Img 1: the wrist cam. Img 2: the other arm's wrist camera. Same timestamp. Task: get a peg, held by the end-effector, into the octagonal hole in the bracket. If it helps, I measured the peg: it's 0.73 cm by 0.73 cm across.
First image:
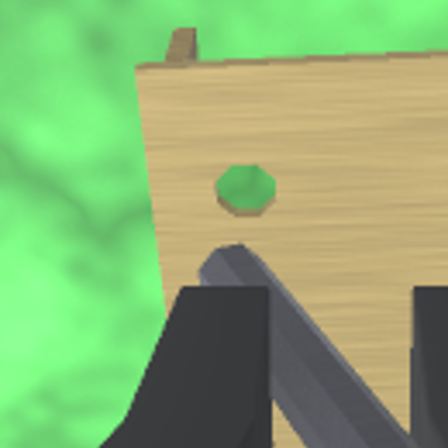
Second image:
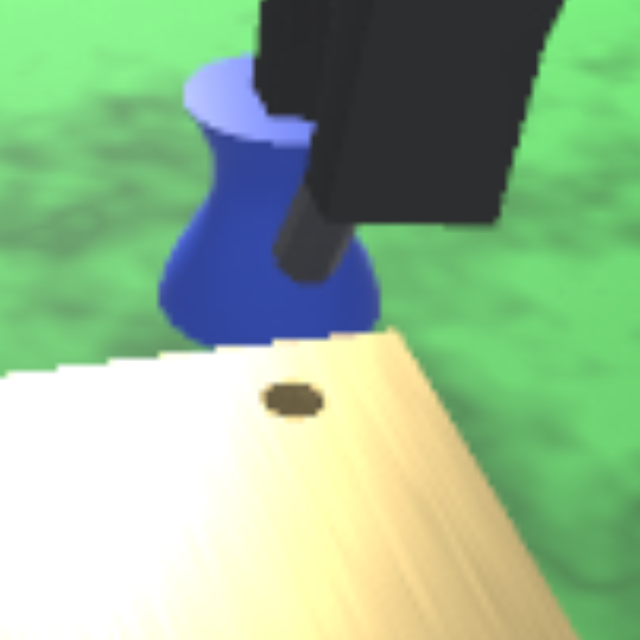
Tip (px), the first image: [230, 275]
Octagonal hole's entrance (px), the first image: [245, 191]
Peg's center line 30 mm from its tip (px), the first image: [328, 404]
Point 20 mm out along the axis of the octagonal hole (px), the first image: [234, 280]
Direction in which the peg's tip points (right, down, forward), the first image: [-0.38, -0.28, 0.88]
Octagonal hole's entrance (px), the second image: [293, 399]
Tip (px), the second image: [304, 258]
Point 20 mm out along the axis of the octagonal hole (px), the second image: [302, 256]
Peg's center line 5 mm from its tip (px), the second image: [316, 232]
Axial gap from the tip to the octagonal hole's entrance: 19.4 mm
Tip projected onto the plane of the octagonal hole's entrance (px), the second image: [294, 397]
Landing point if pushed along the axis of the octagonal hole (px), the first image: [242, 188]
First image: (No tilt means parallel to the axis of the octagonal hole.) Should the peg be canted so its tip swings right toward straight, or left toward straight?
Right
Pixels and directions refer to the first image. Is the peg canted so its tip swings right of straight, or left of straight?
Left
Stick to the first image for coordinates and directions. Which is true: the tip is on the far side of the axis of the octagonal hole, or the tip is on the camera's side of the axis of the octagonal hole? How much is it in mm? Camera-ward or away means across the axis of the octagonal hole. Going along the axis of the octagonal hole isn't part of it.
Camera's side, 0.3 mm
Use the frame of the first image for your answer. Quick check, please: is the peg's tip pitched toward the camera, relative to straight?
No
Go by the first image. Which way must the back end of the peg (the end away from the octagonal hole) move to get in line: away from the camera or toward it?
Away from the camera
